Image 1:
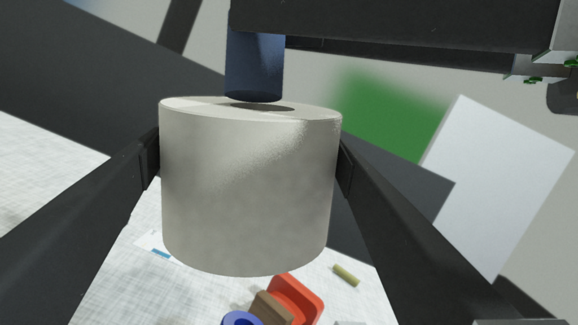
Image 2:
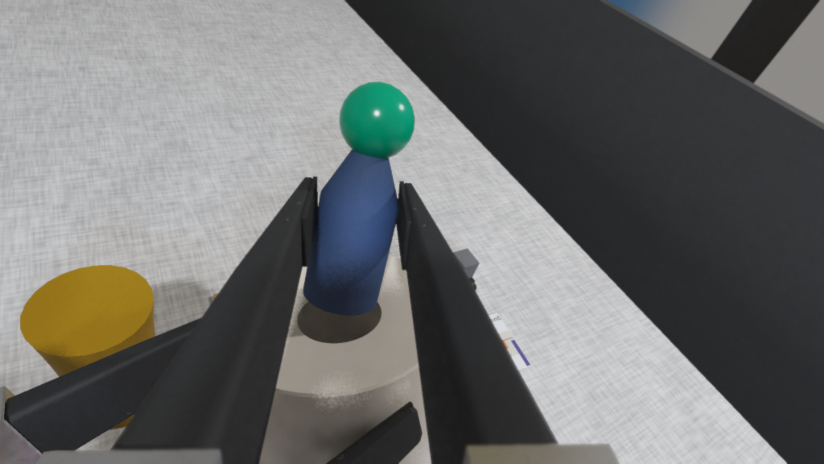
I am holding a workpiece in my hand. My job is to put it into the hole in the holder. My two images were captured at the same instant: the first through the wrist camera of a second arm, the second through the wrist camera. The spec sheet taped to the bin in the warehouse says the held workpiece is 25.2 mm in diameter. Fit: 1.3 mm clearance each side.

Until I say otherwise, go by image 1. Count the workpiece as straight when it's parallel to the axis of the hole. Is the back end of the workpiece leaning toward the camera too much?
No

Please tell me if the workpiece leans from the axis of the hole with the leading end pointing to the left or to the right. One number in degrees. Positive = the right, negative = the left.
0.2

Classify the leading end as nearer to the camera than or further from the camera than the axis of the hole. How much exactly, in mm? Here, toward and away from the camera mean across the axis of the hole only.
further, 3 mm

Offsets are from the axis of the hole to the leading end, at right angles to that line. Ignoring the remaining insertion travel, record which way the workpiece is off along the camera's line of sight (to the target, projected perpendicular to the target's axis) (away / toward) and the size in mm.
Away, 3 mm

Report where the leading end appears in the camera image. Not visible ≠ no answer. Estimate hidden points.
(253, 97)

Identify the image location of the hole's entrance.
(262, 106)

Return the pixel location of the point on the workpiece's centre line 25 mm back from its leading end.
(256, 39)

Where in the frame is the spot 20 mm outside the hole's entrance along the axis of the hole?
(265, 57)

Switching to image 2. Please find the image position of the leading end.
(340, 296)

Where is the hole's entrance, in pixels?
(339, 314)

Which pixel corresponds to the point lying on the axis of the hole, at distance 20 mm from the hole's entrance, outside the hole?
(335, 263)

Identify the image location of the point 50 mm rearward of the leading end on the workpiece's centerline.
(370, 152)

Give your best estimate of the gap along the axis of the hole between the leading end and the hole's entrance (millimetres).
4 mm

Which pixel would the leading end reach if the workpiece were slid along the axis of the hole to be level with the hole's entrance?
(341, 305)

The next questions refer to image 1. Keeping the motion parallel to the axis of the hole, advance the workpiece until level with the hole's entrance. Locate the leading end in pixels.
(252, 105)
